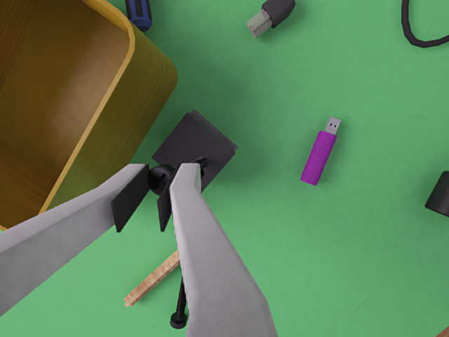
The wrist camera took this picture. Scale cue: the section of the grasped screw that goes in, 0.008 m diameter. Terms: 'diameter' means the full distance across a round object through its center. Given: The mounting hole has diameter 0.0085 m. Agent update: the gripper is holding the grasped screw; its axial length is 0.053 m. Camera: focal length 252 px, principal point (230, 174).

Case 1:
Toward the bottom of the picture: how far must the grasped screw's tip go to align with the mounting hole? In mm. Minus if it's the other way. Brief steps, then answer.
Tip at (203, 162), mounting hole at (198, 173)
Gap along the axis ≈ 2.2 mm
Pushed straight in, it lands at (203, 161)
Its miss has a component of 11.5 px toward the top of the picture
Scale that way ≈ 1.43 px/mm
Offset = 11.5 / 1.43 = 8.0 mm
Answer: 8.0

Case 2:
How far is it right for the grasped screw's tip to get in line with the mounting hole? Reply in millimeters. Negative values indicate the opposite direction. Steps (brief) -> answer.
Tip at (203, 162), mounting hole at (198, 173)
Gap along the axis ≈ 2.2 mm
Pushed straight in, it lands at (203, 161)
Its miss has a component of 5.7 px right
Scale that way ≈ 1.46 px/mm
Offset = 5.7 / 1.46 = 3.9 mm
Answer: -3.9

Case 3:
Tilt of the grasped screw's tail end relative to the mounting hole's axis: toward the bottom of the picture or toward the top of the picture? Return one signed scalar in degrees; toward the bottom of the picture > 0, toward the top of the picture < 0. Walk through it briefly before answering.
Tip at (203, 162)
50 mm back along its center line: (163, 180)
If it were straight, that would be at (193, 180)
The difference has a component of 0.9 px toward the bottom of the picture
At about 2.0 px/mm, that's 0.9 / 2.0 = 0.4 mm
Its tail end leans asin(0.4 / 50) = 0° that way
Answer: 0
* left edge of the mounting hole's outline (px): (191, 173)
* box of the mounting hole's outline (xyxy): [191, 167, 204, 179]
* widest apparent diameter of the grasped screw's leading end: 11 px
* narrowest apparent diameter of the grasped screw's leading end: 10 px
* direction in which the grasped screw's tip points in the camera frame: [0.29, -0.22, 0.93]
